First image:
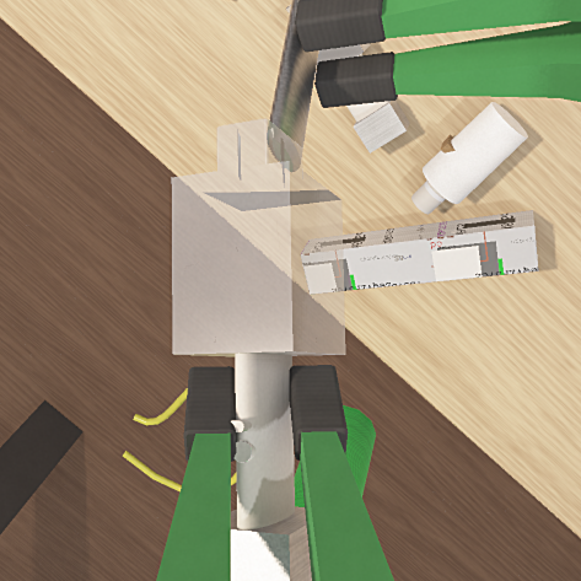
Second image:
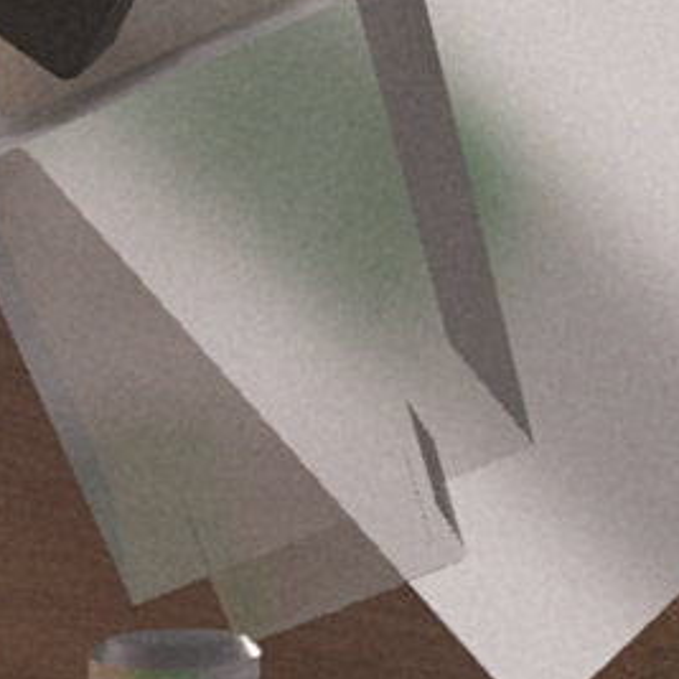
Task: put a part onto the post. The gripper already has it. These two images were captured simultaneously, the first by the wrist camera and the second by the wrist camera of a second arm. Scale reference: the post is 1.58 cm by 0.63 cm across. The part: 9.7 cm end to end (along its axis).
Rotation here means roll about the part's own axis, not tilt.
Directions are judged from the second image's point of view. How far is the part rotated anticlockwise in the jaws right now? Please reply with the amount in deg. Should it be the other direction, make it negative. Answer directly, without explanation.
+25
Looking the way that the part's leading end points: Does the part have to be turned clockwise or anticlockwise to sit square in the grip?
Clockwise
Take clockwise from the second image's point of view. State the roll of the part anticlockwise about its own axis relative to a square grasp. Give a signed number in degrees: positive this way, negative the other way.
+25
